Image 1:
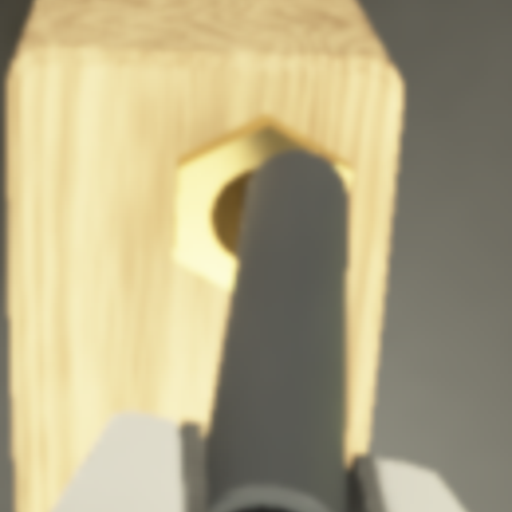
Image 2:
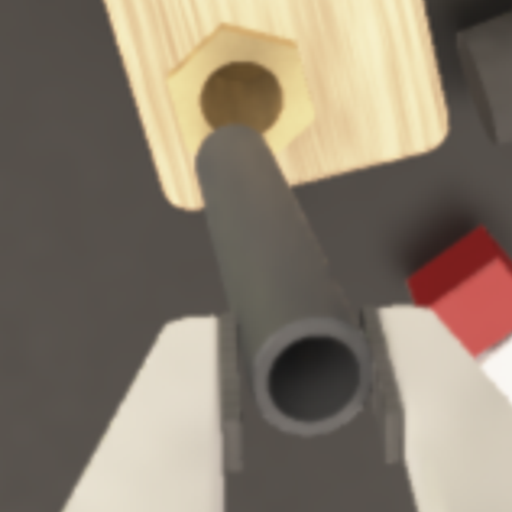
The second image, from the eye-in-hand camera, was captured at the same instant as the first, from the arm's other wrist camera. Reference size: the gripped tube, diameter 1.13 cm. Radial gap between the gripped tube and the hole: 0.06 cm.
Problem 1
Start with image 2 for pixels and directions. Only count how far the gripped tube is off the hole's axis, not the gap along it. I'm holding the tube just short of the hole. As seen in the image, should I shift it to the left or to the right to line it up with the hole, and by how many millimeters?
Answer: To the right, 1.7 mm
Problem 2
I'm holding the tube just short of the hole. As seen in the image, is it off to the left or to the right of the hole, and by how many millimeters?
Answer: To the left, 1.7 mm
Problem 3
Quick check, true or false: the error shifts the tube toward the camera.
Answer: False
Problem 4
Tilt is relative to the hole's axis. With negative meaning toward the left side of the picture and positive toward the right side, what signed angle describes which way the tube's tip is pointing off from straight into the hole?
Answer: -6.4°
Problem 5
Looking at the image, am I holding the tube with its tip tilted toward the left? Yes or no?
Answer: Yes
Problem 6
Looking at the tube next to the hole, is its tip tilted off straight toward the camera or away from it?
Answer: Its tip is tilted off away from the camera.
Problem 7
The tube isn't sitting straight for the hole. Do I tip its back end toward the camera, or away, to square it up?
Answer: Away
